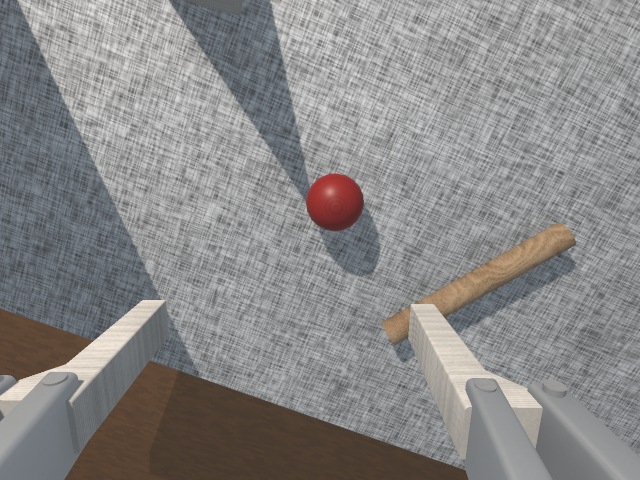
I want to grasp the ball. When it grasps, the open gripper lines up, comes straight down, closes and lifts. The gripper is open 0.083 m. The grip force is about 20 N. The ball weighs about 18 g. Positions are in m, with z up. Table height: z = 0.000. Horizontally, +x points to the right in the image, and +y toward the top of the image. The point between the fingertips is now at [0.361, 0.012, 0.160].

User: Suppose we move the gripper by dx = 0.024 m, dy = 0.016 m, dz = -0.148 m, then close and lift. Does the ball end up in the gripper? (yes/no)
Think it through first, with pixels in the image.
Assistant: Open fingertips: [279, 201] and [399, 202]
Their height above the table: 0.012 m
Way in: clear.
The fingers overlap it by 0.026 m from their tips.
Width at the pads: 0.038 m
Once gripped, the pads press on it head-on.
Weight: about 18 g
Center of mass: [334, 202], 0.001 m horizontally from the middle of where it's gripped
The pads can hold that.
Answer: yes

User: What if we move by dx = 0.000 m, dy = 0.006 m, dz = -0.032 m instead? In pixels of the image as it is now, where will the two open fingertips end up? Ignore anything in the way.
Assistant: [194, 269] and [393, 272]

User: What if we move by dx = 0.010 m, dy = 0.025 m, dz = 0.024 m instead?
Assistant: [162, 274] and [470, 279]

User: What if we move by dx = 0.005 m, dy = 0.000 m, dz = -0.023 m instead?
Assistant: [202, 292] and [410, 295]

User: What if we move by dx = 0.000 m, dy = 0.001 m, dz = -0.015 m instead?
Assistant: [182, 297] and [400, 300]

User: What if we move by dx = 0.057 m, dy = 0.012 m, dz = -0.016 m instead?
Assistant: [332, 270] and [553, 273]

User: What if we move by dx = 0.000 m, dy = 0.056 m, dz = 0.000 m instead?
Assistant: [149, 149] and [419, 154]

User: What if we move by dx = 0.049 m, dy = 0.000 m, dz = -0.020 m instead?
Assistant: [312, 295] and [524, 298]

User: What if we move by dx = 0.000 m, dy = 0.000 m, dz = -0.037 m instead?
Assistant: [199, 280] and [391, 283]
